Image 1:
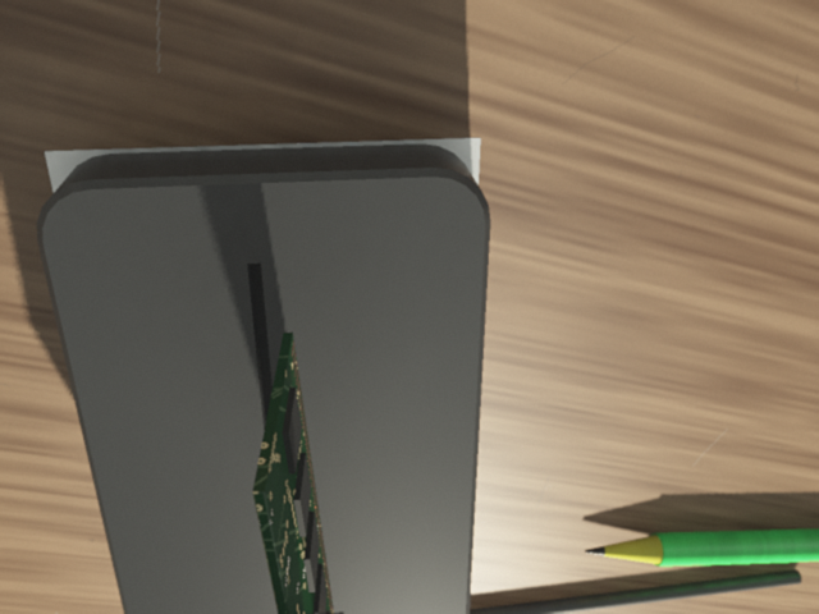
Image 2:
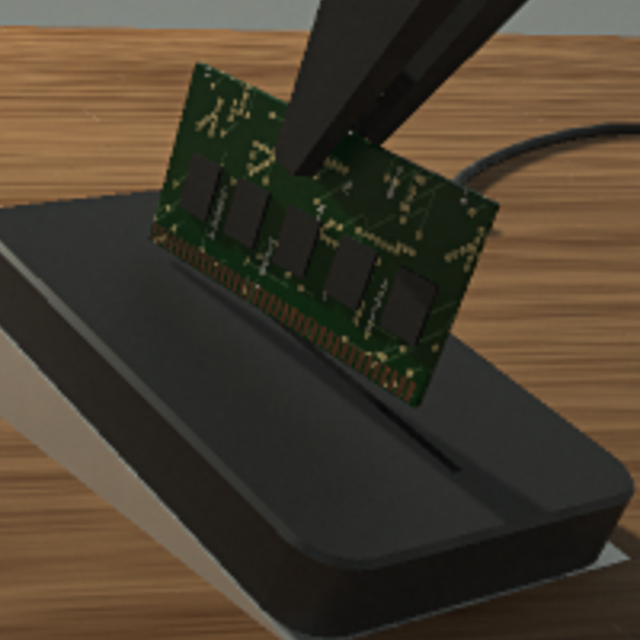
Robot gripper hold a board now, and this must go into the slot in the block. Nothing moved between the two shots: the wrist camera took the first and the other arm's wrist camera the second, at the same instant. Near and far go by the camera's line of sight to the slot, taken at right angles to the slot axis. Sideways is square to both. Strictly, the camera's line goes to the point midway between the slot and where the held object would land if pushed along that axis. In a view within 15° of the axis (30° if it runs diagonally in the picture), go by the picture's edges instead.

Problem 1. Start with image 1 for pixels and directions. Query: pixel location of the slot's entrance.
(271, 443)
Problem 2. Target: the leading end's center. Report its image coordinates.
(312, 492)
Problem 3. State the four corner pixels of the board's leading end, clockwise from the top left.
(284, 339), (294, 339), (334, 610), (326, 610)
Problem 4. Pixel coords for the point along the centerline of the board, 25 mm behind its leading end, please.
(300, 604)
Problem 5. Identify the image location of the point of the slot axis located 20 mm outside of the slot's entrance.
(267, 516)
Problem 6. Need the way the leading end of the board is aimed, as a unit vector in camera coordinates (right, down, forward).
[-0.03, -0.54, 0.84]
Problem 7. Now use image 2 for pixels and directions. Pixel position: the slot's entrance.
(321, 356)
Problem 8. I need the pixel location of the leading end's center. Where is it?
(271, 315)
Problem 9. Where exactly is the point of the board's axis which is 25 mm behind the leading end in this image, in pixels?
(312, 187)
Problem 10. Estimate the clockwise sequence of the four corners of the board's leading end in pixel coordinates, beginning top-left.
(153, 242), (159, 242), (413, 403), (406, 404)
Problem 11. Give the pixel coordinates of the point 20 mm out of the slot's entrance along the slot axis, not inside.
(354, 261)
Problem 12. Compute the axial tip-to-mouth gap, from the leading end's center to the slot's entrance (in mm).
5.0 mm
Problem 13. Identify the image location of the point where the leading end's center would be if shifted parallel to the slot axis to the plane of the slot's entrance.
(264, 338)
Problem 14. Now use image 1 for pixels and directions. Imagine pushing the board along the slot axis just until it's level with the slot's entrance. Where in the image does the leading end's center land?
(312, 475)
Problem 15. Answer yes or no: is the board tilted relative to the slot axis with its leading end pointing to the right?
Yes
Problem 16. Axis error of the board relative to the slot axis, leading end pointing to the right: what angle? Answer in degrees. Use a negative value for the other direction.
+5
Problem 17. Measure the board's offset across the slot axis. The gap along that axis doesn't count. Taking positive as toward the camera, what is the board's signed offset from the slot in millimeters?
-7.9 mm
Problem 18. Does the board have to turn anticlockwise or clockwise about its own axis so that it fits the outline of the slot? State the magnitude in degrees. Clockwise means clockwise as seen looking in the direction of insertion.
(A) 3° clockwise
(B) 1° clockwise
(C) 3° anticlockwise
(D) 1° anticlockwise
A
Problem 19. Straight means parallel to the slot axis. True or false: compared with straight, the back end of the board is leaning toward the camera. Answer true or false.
false
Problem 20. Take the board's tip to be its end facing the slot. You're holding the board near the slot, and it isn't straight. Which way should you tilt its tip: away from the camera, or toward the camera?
away
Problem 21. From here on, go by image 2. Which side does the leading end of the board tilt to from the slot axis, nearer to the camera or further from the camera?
Nearer
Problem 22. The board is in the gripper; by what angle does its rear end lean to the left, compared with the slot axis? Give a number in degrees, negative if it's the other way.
0
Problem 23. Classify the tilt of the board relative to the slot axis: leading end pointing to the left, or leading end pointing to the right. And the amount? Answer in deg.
0°
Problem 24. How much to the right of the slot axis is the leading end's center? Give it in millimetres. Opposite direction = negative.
-11.2
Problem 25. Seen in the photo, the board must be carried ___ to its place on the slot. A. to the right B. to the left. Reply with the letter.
A
